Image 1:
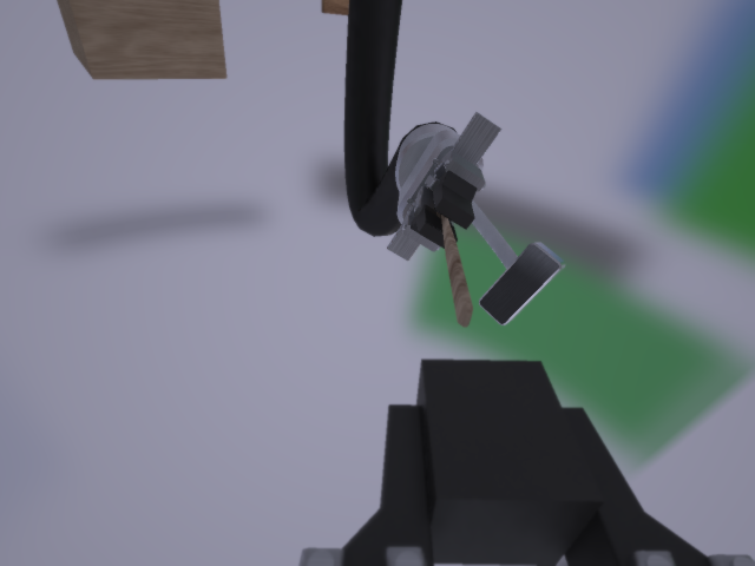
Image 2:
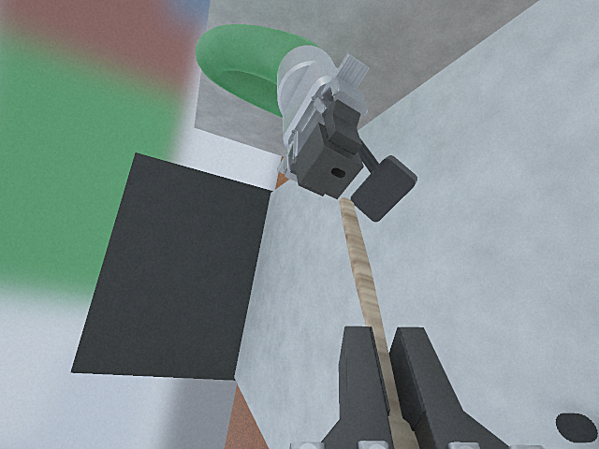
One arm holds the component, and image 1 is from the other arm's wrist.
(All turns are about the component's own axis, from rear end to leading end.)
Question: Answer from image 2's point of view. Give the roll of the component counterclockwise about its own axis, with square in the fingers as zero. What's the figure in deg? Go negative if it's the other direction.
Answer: -21

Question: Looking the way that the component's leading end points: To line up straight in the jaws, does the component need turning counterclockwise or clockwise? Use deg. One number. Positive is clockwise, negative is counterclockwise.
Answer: -21

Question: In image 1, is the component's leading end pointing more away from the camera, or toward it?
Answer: toward

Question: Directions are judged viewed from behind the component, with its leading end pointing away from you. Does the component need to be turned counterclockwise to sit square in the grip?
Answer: yes
